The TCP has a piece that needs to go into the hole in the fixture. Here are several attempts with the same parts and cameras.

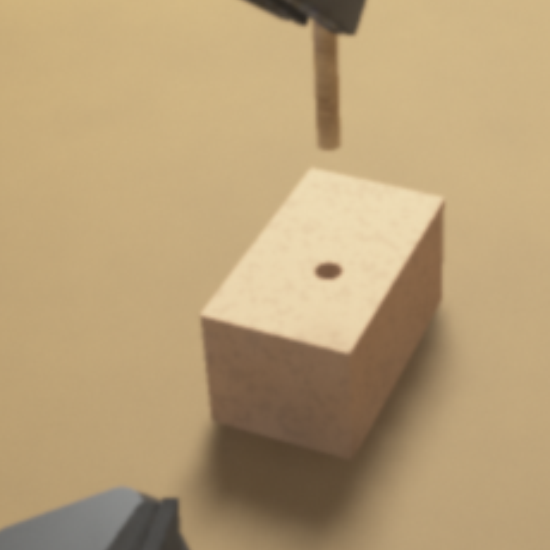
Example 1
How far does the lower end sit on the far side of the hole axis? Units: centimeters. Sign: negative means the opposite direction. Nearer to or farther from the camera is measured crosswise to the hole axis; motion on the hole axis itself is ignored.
0.15

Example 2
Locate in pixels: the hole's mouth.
(328, 271)

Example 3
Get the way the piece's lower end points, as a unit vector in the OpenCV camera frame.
[-0.01, 0.80, 0.60]

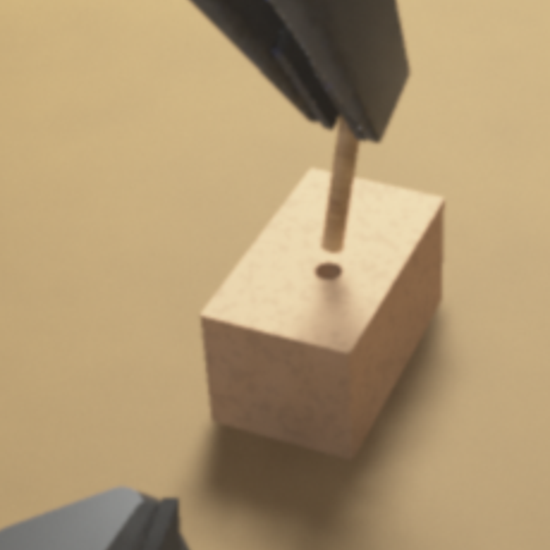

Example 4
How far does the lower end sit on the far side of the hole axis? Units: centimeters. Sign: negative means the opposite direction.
0.13

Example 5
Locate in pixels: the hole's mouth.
(328, 271)

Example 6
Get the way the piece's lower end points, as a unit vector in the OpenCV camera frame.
[-0.16, 0.87, 0.47]

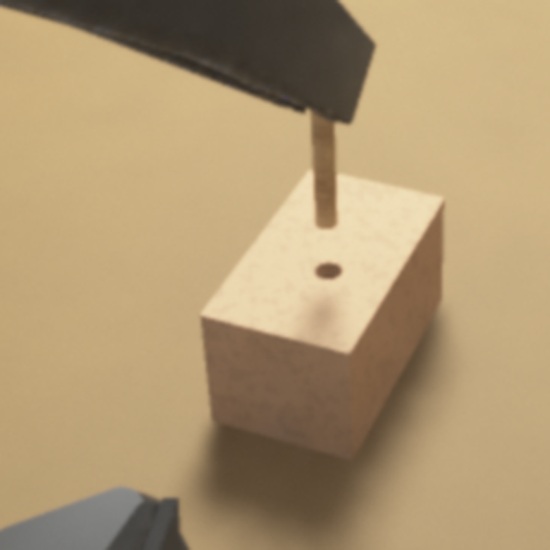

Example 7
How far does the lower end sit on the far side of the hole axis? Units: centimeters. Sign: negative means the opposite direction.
0.00

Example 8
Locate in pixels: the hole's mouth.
(328, 271)

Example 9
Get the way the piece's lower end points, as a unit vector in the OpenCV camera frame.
[-0.01, 0.80, 0.60]

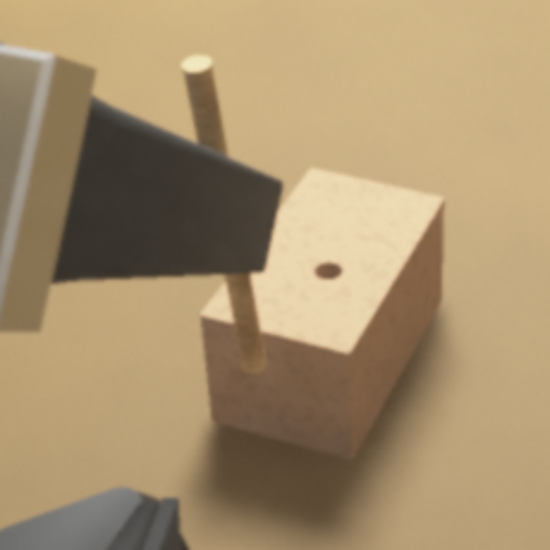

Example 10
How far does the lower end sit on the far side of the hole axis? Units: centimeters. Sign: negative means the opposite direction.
-2.64

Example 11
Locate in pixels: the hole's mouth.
(328, 271)

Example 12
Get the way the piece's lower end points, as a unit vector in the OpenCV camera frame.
[0.06, 0.78, 0.63]

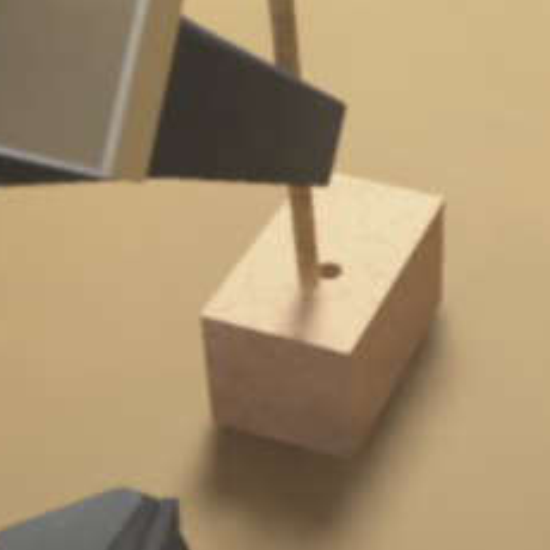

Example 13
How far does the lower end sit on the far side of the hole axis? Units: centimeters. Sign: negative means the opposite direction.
-0.51

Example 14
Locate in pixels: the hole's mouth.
(328, 271)

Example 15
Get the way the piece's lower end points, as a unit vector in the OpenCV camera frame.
[0.03, 0.81, 0.58]

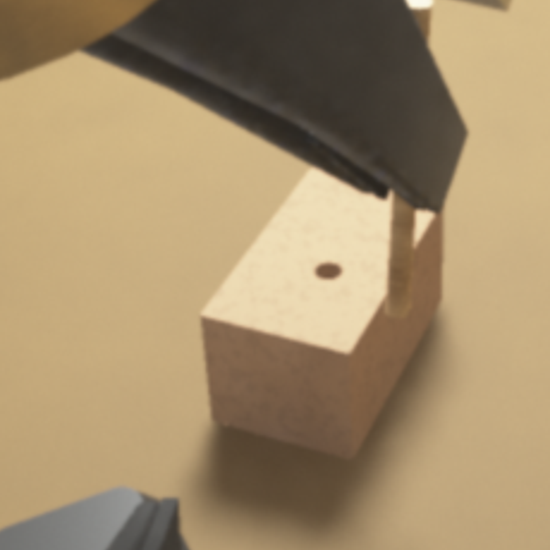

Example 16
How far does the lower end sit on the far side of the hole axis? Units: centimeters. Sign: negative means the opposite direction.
-1.90

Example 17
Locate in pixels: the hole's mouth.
(328, 271)

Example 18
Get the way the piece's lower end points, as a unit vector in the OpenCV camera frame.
[-0.06, 0.80, 0.60]

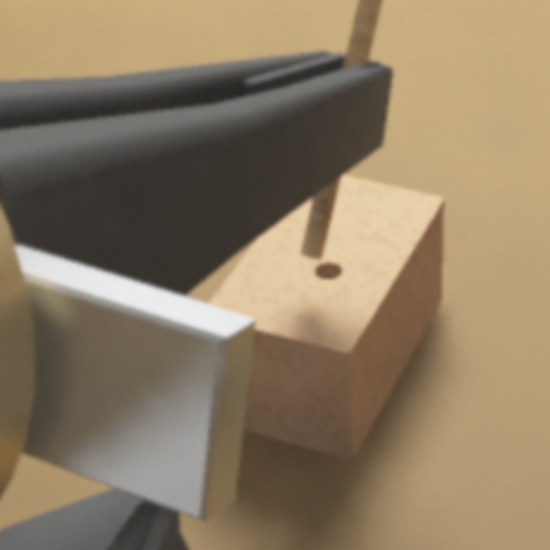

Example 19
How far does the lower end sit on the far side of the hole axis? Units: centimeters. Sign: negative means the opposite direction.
-0.54

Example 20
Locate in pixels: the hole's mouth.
(328, 271)

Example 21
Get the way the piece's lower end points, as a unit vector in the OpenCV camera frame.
[-0.23, 0.96, 0.16]

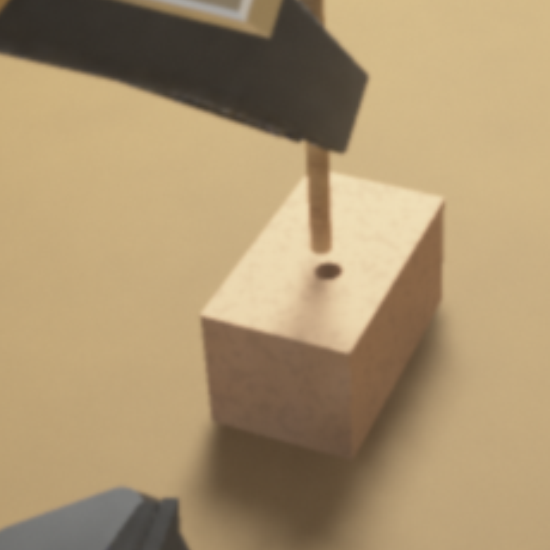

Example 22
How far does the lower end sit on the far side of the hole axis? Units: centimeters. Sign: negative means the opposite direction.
0.29

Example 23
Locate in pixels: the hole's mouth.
(328, 271)

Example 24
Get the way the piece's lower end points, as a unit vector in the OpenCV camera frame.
[-0.01, 0.80, 0.60]
